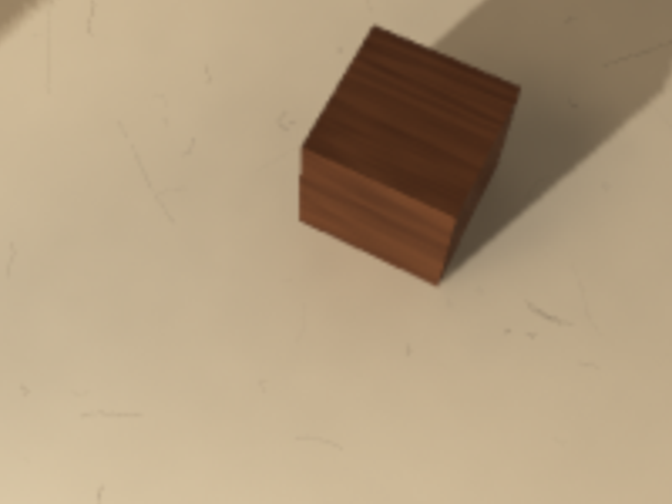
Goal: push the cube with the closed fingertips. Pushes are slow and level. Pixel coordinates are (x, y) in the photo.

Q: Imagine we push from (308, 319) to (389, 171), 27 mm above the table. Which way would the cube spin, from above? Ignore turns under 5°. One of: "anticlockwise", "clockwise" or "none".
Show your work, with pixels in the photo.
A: In the photo, it goes mostly up.
The center of mass is at (405, 156). Projected to the push's height, it's at (408, 142).
The push's line passes through the center of mass.
Pushing up, through the center of mass, slides it with almost no turn.
Answer: none
